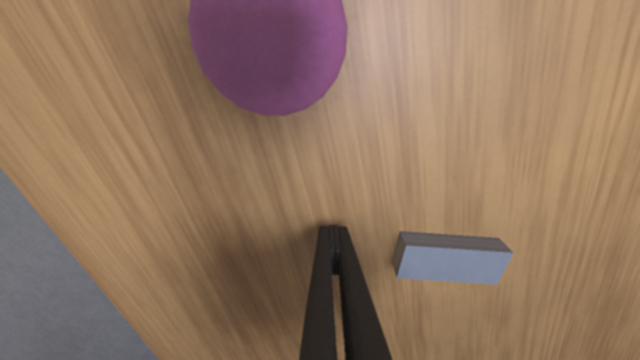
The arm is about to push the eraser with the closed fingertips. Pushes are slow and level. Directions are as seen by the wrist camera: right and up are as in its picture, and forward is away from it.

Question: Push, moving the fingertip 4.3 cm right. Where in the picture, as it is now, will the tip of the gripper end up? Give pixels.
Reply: (414, 235)

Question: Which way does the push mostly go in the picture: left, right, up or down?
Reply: right

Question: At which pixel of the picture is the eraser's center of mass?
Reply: (448, 257)

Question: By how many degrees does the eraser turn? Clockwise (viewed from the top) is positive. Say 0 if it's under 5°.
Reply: 7
